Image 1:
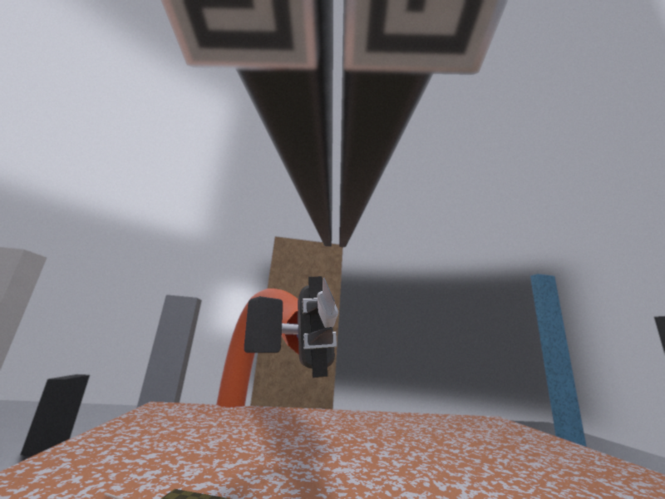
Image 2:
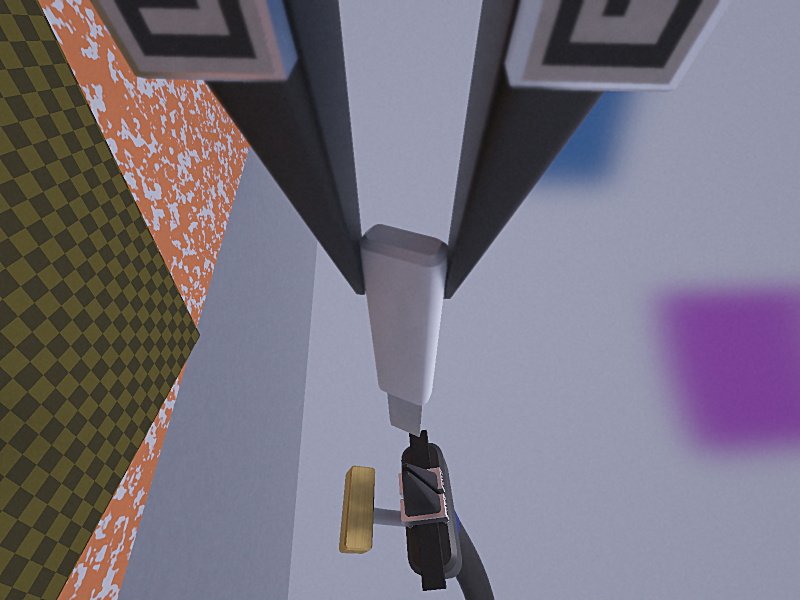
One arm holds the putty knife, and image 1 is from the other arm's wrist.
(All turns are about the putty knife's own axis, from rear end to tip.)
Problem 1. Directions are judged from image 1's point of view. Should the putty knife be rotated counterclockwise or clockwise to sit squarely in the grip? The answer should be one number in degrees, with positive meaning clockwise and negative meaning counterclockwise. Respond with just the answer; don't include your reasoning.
20.0
